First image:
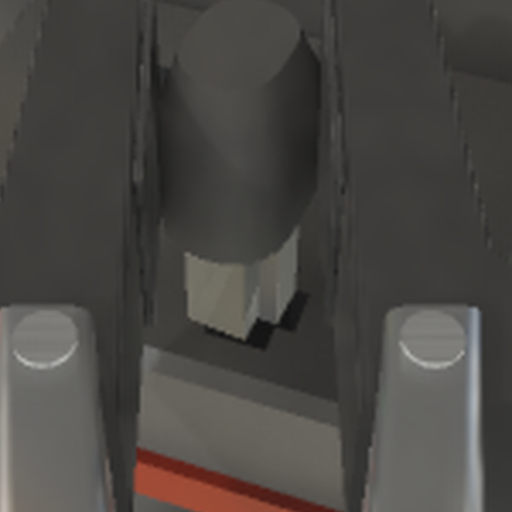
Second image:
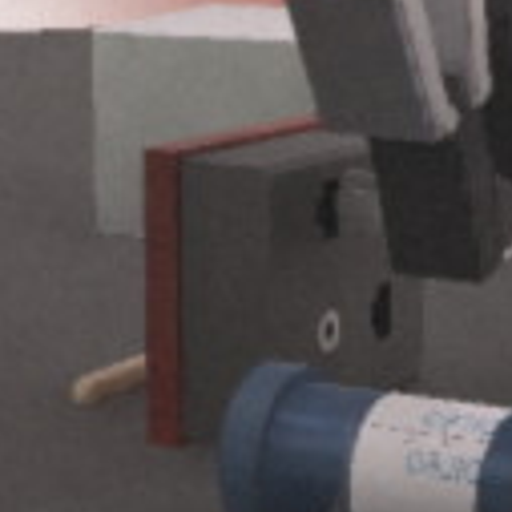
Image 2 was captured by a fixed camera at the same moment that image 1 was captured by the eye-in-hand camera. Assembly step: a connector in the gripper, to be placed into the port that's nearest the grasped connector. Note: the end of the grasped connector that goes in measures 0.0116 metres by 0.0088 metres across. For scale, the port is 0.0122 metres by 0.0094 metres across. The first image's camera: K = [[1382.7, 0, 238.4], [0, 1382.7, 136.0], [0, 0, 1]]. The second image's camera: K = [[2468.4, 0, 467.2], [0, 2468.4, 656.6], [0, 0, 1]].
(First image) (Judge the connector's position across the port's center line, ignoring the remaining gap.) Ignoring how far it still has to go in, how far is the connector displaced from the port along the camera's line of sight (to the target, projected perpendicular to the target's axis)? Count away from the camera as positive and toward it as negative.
-1.6 mm
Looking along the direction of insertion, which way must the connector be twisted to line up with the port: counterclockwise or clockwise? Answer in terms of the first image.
counterclockwise
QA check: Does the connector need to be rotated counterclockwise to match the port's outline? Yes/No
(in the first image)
Yes
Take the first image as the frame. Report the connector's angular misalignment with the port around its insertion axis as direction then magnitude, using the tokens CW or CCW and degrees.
CW 6
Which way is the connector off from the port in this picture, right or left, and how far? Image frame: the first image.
Left, 1.5 mm
